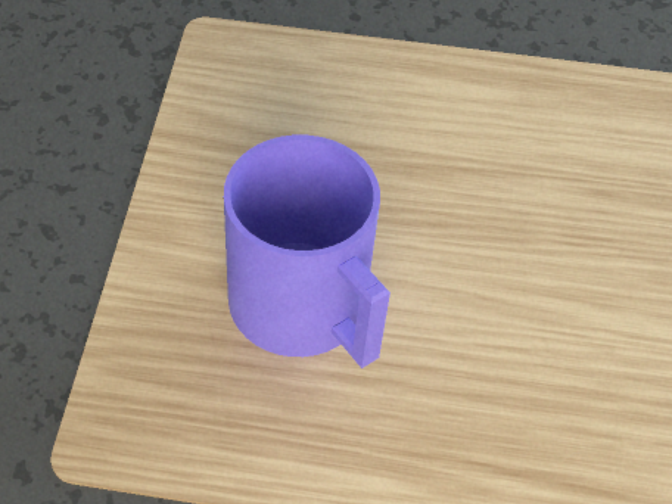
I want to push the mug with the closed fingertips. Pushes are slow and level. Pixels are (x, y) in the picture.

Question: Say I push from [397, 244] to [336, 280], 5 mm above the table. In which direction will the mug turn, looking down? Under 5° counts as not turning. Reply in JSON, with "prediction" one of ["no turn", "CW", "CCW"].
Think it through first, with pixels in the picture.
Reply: In the picture, it goes mostly left.
The center of mass is at [305, 263]. Projected to the push's height, it's at [303, 300].
The push's line passes through the center of mass.
Pushing left, through the center of mass, slides it with almost no turn.
Answer: {"prediction": "no turn"}
